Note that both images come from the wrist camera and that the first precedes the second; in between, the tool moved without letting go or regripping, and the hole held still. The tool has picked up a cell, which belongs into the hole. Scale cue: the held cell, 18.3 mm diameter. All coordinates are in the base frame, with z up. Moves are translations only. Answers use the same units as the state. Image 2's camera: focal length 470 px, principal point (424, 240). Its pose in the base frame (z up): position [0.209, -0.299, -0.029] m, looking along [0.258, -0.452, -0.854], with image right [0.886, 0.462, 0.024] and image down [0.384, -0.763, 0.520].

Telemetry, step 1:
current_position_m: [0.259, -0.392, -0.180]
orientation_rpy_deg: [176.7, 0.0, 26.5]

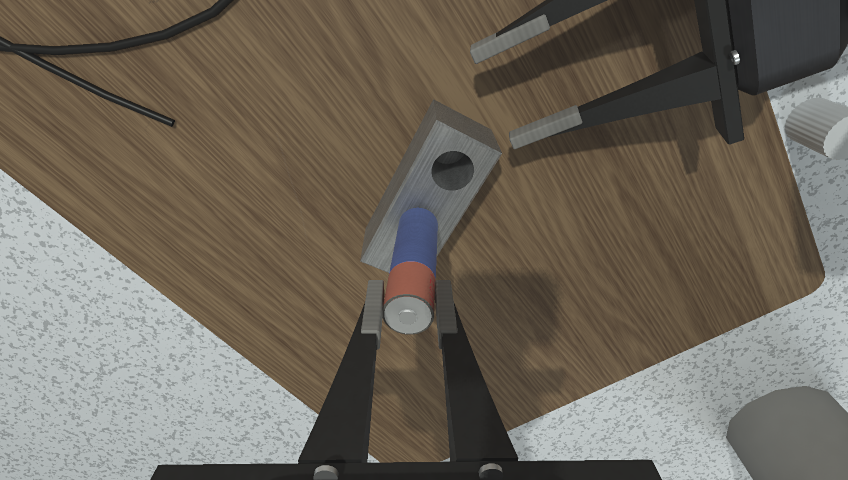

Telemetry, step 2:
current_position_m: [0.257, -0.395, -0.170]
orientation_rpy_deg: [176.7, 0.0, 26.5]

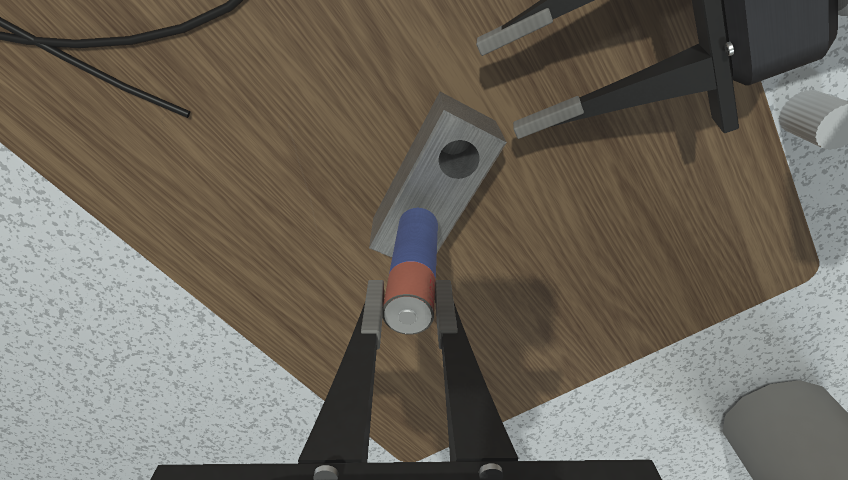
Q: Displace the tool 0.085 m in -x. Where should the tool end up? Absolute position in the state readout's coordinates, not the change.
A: [0.172, -0.395, -0.170]

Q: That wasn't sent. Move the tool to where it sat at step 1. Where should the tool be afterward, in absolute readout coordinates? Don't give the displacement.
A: [0.259, -0.392, -0.180]

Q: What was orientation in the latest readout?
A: [176.7, 0.0, 26.5]
